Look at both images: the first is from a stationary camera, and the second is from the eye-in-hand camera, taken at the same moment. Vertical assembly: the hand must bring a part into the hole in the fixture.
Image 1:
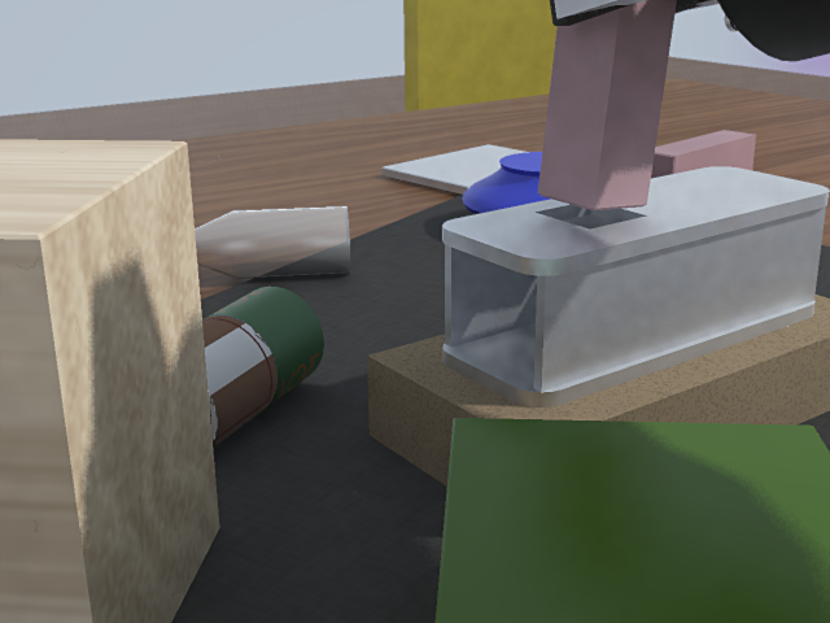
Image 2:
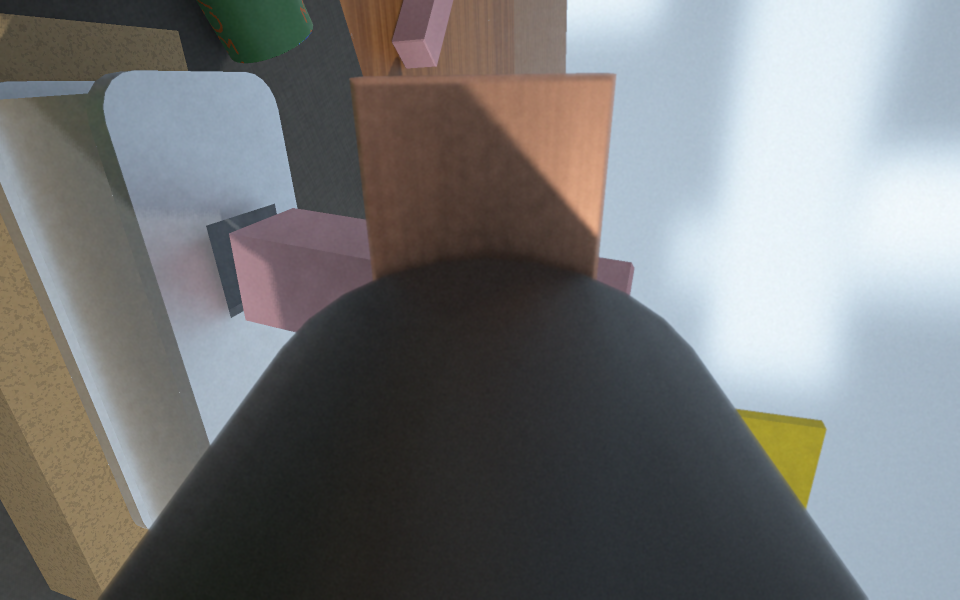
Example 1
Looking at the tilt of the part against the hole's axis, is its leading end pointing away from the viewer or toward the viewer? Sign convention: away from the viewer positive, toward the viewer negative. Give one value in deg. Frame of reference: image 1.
-4.4
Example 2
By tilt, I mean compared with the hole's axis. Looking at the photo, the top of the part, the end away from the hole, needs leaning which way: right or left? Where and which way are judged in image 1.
left
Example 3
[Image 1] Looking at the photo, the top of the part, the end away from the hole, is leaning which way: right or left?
right
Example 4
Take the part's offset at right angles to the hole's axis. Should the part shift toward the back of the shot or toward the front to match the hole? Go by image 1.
Toward the front
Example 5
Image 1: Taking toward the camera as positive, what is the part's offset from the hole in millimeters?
-1.0 mm
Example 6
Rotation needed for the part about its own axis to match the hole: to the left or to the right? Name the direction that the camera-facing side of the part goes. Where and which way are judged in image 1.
left
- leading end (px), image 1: (591, 201)
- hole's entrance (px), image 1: (590, 213)
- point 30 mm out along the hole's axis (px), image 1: (595, 106)
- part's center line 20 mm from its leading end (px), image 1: (601, 129)
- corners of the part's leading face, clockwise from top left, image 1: (541, 196), (590, 193), (642, 206), (593, 210)
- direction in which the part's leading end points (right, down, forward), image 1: [-0.08, 0.95, 0.29]
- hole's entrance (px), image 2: (253, 258)
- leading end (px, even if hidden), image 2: (267, 261)
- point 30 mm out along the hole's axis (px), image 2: (360, 265)
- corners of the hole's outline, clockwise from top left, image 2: (205, 225), (274, 203), (291, 284), (230, 318)
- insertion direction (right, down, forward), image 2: [-0.95, -0.08, 0.31]
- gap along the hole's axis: 3.3 mm
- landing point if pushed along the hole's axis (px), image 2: (256, 260)
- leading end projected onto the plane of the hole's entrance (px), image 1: (591, 213)
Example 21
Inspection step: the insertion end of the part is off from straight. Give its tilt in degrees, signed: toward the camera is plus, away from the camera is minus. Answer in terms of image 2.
2.1°
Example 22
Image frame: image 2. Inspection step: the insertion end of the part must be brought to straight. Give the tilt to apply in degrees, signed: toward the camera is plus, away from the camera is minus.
-2.1°
